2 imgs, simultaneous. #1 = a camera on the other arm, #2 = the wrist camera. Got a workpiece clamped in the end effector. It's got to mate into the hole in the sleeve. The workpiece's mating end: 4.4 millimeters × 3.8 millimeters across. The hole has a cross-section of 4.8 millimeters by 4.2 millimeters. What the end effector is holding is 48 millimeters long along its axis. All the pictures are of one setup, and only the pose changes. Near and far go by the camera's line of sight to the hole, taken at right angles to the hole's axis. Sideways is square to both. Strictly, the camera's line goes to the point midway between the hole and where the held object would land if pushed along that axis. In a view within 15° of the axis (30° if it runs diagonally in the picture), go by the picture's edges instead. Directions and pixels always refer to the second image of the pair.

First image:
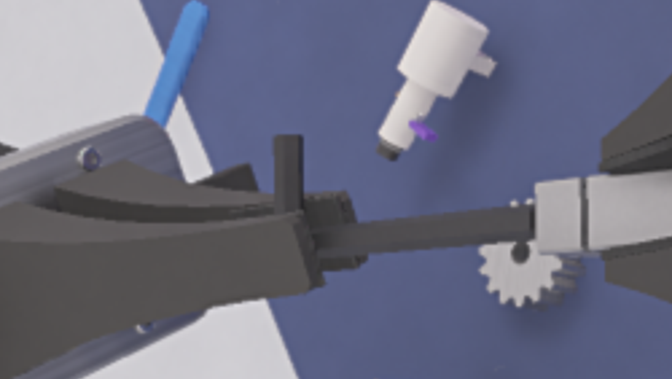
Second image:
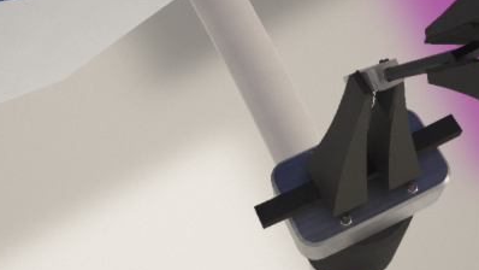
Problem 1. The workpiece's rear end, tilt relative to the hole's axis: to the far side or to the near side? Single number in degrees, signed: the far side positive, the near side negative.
0
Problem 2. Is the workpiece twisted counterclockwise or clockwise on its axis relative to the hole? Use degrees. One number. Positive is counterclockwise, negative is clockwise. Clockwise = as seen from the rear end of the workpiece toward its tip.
0
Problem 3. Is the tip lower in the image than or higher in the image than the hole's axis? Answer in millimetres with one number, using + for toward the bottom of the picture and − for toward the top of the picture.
0.0
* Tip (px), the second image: (392, 73)

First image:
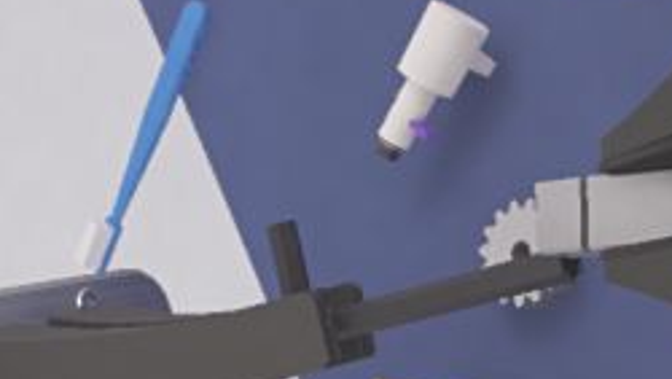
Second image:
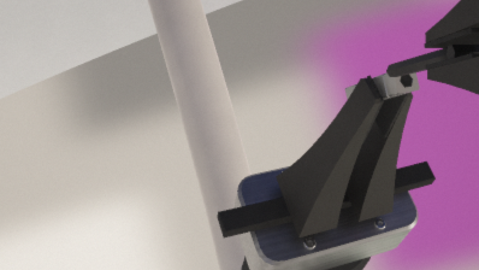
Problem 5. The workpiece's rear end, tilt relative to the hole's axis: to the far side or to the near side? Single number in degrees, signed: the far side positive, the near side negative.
-10
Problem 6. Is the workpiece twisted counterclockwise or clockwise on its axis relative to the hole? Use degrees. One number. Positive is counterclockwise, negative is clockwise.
-8
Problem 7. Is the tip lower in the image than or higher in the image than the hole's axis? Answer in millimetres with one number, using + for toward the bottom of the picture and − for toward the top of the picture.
-4.0
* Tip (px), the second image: (392, 71)

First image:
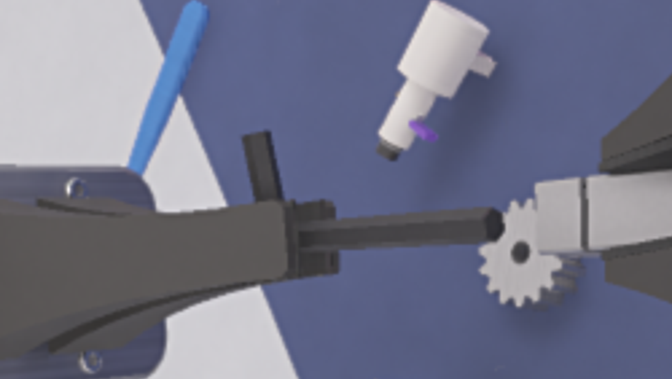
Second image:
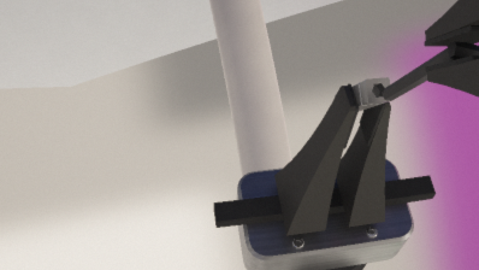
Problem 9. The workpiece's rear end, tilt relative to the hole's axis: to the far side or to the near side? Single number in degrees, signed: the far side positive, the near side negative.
3
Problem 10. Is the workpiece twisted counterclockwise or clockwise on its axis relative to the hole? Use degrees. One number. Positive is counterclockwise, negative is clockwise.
-15
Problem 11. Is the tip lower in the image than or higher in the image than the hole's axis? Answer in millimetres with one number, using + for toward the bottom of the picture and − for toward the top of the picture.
2.3
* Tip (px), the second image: (388, 94)

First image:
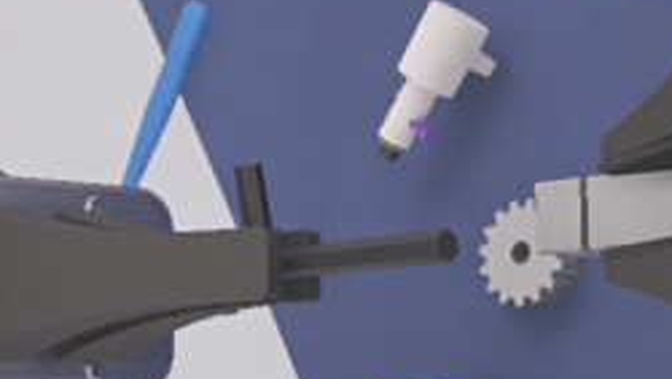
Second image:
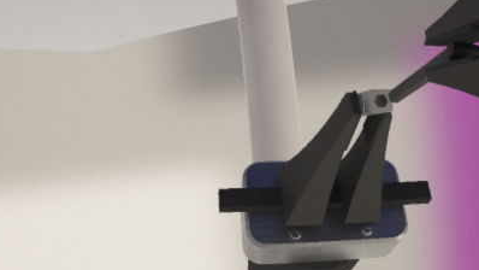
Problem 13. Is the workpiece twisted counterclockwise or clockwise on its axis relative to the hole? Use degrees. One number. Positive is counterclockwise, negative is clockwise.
-11
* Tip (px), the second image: (393, 96)
